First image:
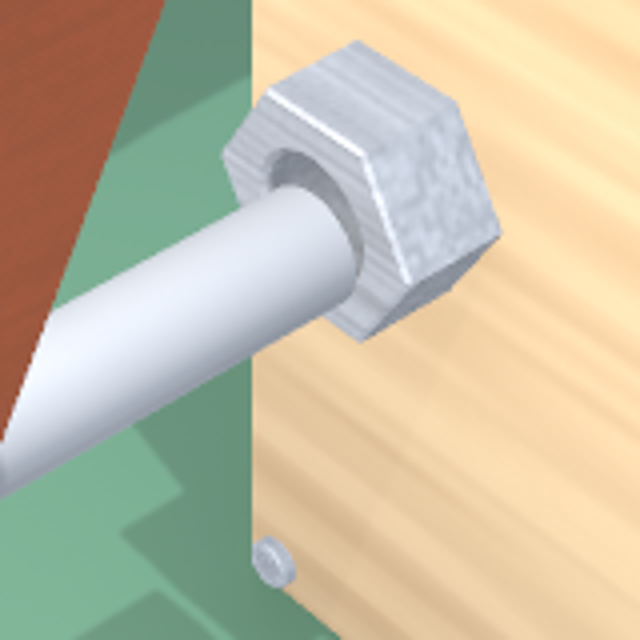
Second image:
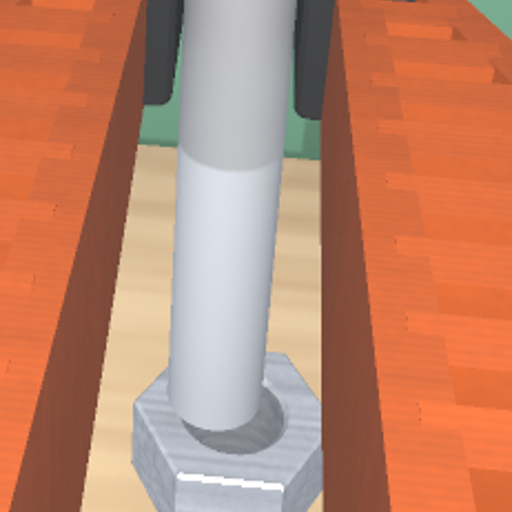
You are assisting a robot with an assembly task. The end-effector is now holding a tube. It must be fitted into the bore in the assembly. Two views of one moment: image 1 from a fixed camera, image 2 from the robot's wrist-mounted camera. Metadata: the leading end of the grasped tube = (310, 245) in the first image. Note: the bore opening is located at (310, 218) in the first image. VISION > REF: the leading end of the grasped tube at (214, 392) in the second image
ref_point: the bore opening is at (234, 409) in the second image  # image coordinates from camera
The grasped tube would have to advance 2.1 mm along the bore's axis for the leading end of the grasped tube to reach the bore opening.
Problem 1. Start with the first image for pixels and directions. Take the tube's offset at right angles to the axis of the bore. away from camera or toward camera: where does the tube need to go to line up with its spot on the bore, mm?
away from camera, 1 mm
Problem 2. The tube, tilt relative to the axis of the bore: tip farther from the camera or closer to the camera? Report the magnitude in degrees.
1° farther
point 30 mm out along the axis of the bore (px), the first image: (13, 386)
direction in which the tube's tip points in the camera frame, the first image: [0.80, -0.41, 0.44]
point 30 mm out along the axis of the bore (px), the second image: (252, 194)
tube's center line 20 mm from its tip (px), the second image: (223, 254)
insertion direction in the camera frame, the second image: [-0.03, 0.88, 0.47]
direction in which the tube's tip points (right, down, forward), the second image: [-0.02, 0.87, 0.48]
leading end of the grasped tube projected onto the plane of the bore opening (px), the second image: (213, 406)
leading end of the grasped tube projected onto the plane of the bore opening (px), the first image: (330, 234)
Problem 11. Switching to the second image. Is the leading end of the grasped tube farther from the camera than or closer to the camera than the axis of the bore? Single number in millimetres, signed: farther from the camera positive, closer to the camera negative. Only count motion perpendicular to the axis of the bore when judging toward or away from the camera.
0
